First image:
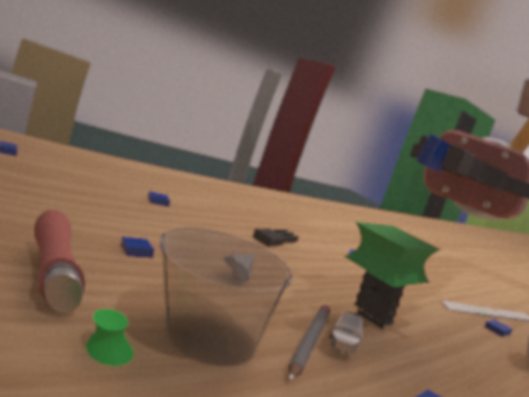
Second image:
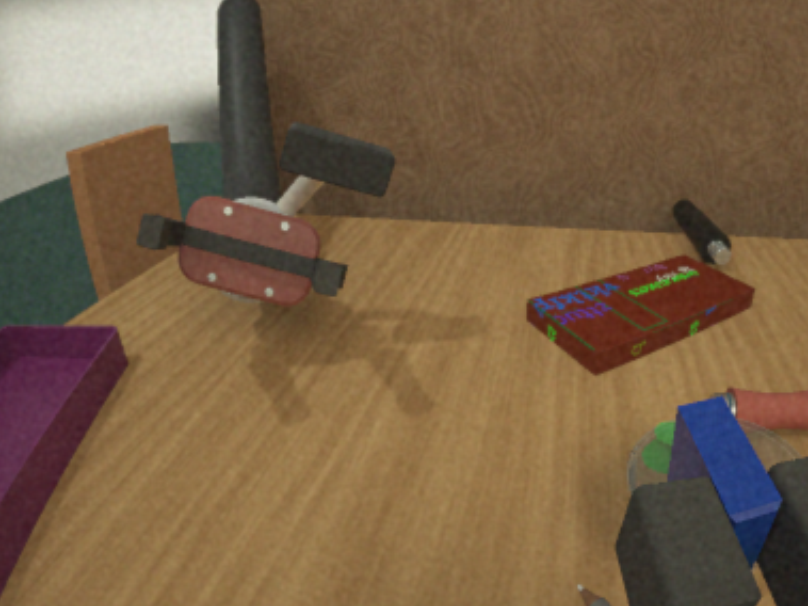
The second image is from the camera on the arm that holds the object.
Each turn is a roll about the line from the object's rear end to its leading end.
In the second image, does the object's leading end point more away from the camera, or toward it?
away

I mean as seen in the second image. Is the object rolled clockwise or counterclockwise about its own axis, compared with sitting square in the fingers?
counterclockwise

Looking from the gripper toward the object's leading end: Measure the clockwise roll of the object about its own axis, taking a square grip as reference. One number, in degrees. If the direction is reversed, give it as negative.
-8
